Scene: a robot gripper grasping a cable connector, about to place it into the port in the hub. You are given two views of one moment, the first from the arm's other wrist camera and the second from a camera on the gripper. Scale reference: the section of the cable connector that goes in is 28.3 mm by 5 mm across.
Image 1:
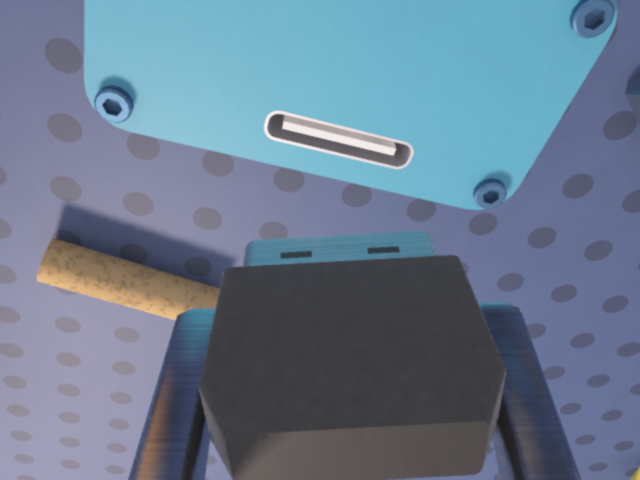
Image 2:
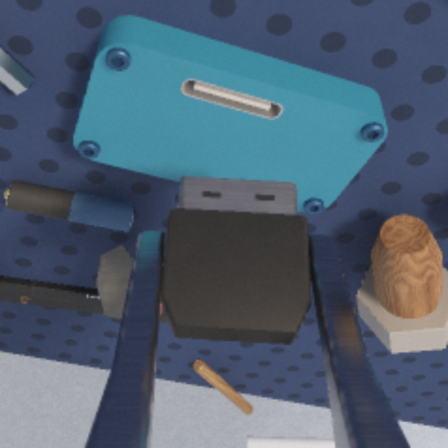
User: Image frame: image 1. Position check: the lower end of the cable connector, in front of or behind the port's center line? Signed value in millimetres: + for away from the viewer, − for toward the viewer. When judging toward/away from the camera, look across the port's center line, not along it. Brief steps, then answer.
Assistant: Image 1: leading end at (338, 248), port at (340, 140)
Image 2: leading end at (238, 184), port at (232, 99)
Let g be the gap along the axis, d the offset away from image 1's camera, and s the offset to the right in image 1
s ≈ -1.2 mm
In image 1 it looks 16.1 mm out along the axis: 0.5 g + 0.86 d + 0.01 s = 16.1
In image 2 it looks 20.6 mm out along the axis: 0.67 g - 0.74 d - 0.03 s = 20.6
Solving: g = 31.3 mm, d = 0.5 mm
=> +0.5
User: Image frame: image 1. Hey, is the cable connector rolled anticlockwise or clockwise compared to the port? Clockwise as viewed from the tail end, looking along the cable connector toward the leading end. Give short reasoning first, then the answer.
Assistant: Across its leading end, its midline runs from (246, 253) to (431, 243)
Matched to the port, that would run from (247, 228) to (425, 267)
So it's rolled about 18° anticlockwise
=> anticlockwise
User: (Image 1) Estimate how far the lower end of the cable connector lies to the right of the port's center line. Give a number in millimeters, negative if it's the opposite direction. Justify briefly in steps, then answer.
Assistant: Leading end at (338, 248), port at (340, 140)
Gap along the axis ≈ 31.1 mm
Pushed straight in, it lands at (333, 143)
Its miss has a component of 6.3 px to the left
Scale that way ≈ 5.15 px/mm
Offset = 6.3 / 5.15 = 1.2 mm
=> -1.2
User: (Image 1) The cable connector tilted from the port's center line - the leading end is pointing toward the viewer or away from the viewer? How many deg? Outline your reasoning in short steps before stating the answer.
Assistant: If it were straight, the cable connector would be seen about 41° from end-on
It's seen about 33° from end-on
Its tail end leans 41 - 33 = 8° toward the viewer, so its leading end points away from the viewer
=> away, 8°
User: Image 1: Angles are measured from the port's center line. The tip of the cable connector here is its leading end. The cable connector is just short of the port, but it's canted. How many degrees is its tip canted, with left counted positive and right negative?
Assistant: +2°
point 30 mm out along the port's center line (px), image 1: (346, 240)
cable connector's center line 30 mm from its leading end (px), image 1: (352, 400)
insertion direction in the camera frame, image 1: [-0.01, -0.65, 0.76]
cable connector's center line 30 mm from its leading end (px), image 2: (234, 302)
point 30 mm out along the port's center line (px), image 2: (232, 181)
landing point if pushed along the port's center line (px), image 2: (237, 98)
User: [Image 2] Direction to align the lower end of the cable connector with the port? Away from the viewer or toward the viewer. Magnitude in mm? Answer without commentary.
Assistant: away, 0.4 mm
